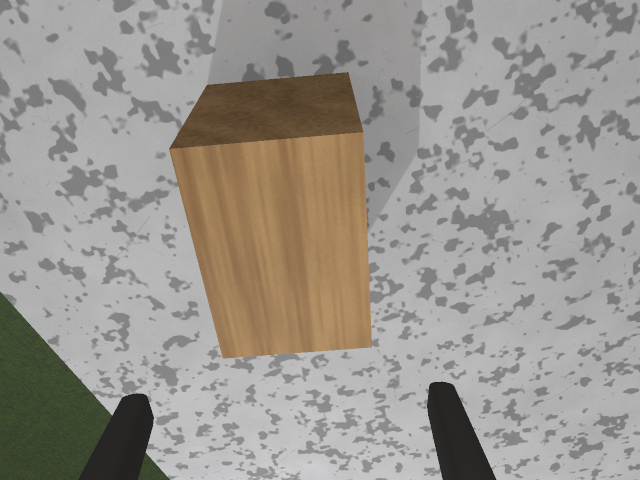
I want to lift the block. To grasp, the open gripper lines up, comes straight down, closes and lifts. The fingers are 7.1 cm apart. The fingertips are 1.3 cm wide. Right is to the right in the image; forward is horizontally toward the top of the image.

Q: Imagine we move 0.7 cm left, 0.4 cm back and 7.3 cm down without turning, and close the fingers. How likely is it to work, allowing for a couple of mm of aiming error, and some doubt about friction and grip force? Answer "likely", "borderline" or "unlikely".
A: borderline

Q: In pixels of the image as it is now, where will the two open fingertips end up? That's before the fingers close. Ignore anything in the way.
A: [184, 257] and [371, 249]

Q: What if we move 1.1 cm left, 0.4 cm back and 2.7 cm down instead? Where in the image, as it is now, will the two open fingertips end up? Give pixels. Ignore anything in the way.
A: [140, 346] and [374, 337]

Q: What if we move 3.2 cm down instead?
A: [177, 323] and [407, 314]
